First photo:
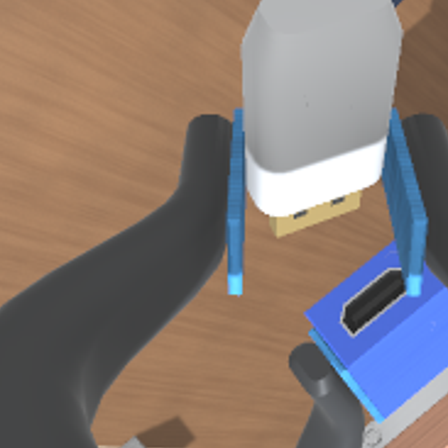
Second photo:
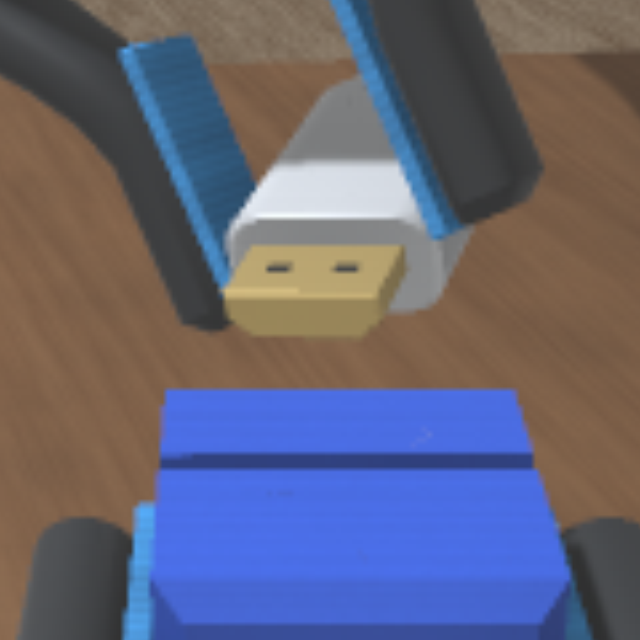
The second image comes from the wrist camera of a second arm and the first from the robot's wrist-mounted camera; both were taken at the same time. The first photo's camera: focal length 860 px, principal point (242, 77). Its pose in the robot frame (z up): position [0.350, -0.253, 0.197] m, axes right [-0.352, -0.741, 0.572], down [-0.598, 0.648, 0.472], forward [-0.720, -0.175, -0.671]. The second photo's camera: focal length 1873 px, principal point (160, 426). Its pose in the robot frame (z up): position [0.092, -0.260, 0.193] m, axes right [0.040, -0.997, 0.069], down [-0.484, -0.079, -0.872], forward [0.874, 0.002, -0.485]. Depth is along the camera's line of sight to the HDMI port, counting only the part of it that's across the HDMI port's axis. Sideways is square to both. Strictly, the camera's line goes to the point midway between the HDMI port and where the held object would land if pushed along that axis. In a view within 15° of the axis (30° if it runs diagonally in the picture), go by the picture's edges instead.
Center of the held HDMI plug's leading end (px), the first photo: (311, 212)
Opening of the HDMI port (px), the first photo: (376, 298)
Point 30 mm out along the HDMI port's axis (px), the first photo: (325, 214)
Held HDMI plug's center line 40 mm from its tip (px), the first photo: (323, 22)
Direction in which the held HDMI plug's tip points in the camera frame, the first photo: [0.02, 0.70, 0.72]
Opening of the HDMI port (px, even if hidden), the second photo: (336, 478)
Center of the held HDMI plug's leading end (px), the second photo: (301, 316)
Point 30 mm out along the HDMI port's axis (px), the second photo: (319, 310)
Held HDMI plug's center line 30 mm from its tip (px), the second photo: (392, 160)
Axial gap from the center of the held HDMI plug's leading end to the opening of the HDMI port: 31.1 mm
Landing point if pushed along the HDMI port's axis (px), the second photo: (315, 491)
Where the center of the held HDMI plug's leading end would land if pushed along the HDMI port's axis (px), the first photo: (366, 299)

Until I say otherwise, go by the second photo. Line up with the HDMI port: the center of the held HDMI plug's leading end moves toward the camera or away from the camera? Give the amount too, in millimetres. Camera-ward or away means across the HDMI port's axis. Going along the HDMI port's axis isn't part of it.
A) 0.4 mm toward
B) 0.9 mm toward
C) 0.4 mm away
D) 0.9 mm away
B

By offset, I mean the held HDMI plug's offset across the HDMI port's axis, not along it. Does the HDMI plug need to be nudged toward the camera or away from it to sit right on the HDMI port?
Toward it

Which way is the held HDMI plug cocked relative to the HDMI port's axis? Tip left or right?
Left

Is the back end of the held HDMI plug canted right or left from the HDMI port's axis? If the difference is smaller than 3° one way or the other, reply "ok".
Right

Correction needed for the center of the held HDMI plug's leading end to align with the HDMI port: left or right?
Right

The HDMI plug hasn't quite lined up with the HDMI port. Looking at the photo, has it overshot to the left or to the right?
It has overshot to the left.

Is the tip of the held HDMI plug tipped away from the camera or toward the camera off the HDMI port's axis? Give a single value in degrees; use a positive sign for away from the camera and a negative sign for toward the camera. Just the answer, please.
+6.9

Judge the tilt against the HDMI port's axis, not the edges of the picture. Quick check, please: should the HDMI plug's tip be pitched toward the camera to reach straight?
Yes

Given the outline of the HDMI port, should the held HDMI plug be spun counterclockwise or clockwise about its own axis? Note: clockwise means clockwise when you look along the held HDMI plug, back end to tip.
Counterclockwise
